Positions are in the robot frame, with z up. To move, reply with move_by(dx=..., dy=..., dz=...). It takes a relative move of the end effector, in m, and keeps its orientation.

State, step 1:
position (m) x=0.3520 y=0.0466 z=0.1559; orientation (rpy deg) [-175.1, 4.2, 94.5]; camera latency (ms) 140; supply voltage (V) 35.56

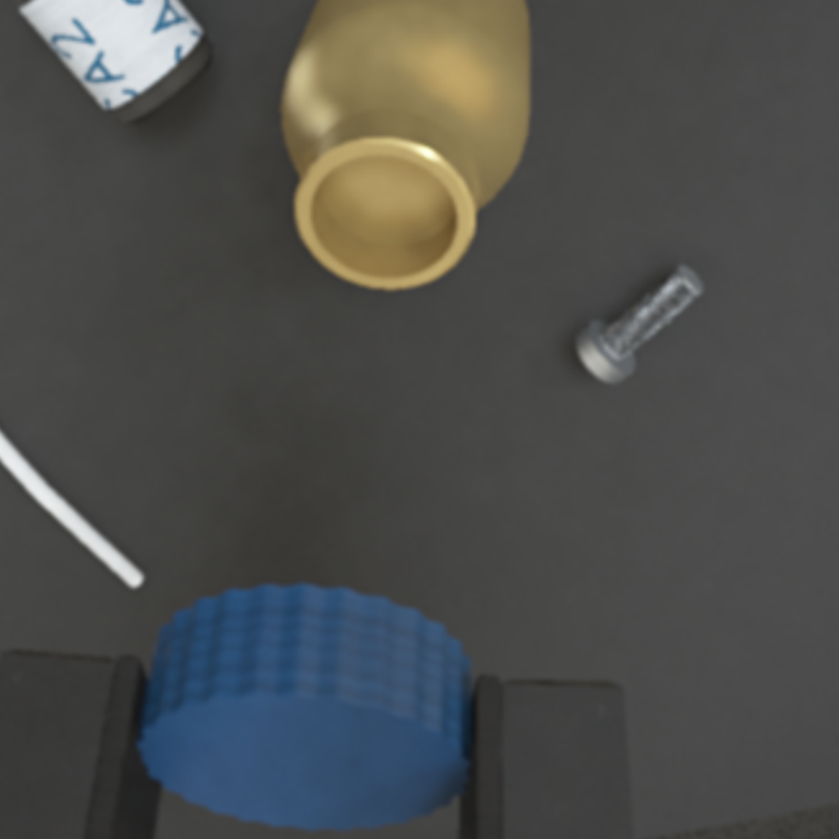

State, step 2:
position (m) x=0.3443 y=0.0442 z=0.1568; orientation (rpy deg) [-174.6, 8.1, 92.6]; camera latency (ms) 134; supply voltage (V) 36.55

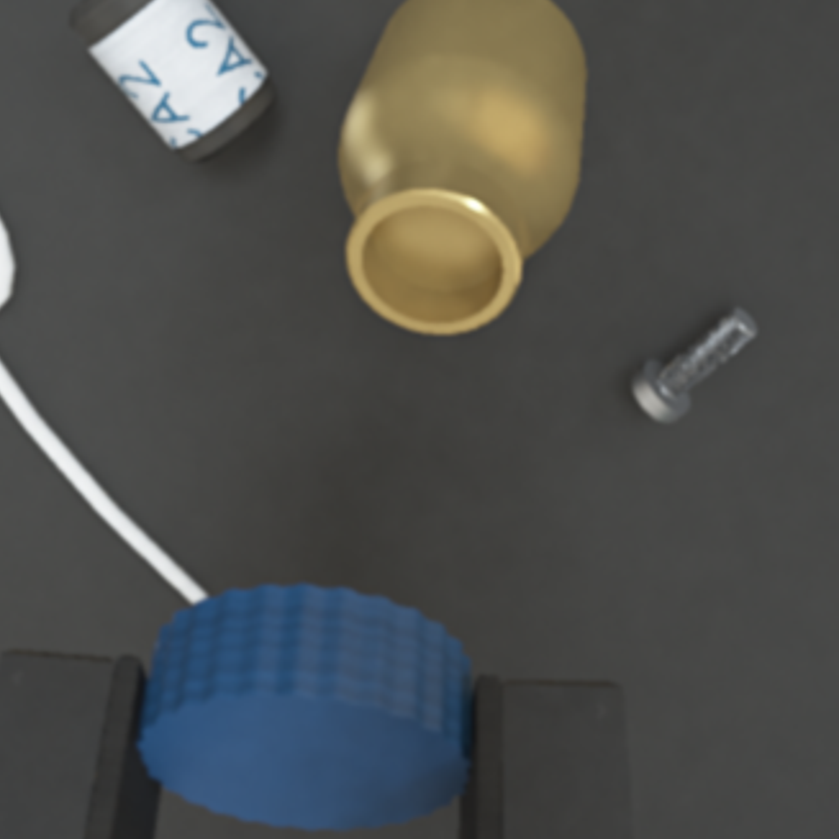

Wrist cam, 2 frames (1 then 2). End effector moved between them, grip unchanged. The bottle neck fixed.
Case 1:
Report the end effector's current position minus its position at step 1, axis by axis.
x=-0.0077 y=-0.0024 z=0.0009
